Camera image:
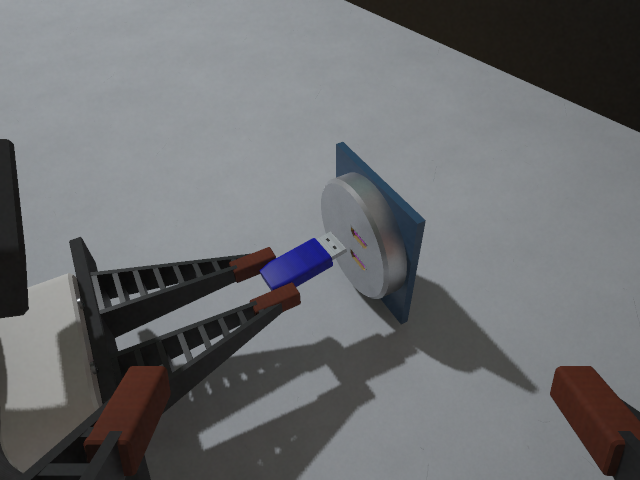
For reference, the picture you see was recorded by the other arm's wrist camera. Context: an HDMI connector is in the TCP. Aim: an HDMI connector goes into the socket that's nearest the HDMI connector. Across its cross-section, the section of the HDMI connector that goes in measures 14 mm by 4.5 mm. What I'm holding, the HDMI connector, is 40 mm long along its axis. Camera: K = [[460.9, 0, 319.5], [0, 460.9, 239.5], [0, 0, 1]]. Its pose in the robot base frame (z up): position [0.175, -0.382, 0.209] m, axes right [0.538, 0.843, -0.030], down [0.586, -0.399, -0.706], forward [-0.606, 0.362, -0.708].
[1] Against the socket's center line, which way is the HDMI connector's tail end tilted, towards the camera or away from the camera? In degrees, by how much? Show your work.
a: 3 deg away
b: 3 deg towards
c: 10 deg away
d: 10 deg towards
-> If it were straight, the HDMI connector would be seen about 70° from end-on
It's seen about 73° from end-on
Its tail end leans 73 - 70 = 3° away from the camera, so its leading end points towards the camera
Answer: a
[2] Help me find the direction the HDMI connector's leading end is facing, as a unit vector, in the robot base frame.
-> [0.02, 0.99, 0.12]
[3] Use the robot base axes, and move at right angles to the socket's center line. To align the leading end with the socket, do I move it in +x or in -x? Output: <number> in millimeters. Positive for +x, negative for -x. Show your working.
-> Move down in the image ≈ 1.9 mm, along [0.76, -0.06, -0.65]
Move away from the camera ≈ -1.9 mm, along [-0.64, 0.05, -0.76]
x: 1.9 × 0.76 + -1.9 × -0.64 = 2.7 mm
Answer: 2.7
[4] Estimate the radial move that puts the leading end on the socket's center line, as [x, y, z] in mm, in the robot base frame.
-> [2.7, -0.2, 0.2]
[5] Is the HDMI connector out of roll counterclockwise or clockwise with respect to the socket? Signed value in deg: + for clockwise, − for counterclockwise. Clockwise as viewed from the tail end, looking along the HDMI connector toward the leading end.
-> 0
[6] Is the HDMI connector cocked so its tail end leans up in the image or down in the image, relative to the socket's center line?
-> down
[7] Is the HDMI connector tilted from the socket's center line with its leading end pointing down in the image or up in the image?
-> up
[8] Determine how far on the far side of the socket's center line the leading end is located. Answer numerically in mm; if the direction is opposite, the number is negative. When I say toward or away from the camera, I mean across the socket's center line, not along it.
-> 1.9
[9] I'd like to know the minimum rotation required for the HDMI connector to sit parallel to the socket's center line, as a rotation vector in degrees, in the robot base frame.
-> [-7, 1, -3]
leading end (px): x=339, y=242
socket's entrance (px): x=358, y=238
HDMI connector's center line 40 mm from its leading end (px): x=267, y=282
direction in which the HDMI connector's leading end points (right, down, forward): [0.84, -0.47, 0.26]
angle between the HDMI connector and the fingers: 8 deg
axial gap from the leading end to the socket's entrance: 9.5 mm
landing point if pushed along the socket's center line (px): x=355, y=235
